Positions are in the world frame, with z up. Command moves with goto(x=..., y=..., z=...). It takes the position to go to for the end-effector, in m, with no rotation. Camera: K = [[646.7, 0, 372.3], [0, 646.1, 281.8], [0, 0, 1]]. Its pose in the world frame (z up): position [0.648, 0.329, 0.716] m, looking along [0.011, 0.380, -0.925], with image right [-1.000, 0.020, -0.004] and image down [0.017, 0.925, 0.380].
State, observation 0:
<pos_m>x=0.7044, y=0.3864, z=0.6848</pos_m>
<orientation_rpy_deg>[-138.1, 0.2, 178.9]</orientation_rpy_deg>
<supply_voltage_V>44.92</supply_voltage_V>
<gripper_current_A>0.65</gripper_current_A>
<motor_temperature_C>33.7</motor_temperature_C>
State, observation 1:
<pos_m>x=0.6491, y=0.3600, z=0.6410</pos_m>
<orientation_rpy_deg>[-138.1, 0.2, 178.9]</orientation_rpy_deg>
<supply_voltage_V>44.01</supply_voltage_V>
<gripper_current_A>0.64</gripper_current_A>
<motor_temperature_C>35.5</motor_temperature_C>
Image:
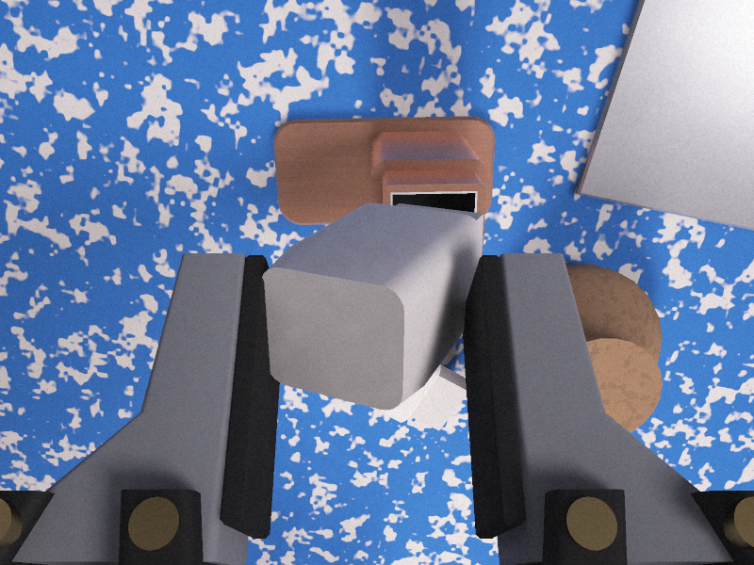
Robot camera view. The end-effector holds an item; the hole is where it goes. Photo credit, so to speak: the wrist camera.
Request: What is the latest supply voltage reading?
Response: 44.01 V
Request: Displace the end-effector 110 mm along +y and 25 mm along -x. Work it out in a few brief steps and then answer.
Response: Now at x=0.6491, y=0.3600, z=0.6410
Move by x=-0.0250, y=0.1100, z=0.0000
x: 0.6491 - 0.0250 = 0.6241
y: 0.3600 + 0.1100 = 0.4700
z: 0.6410 + 0.0000 = 0.6410
Final answer: goto(x=0.6241, y=0.4700, z=0.6410)
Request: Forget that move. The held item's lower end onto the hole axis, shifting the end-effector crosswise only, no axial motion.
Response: goto(x=0.6490, y=0.3613, z=0.6410)
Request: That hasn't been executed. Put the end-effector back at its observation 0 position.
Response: goto(x=0.7044, y=0.3864, z=0.6848)
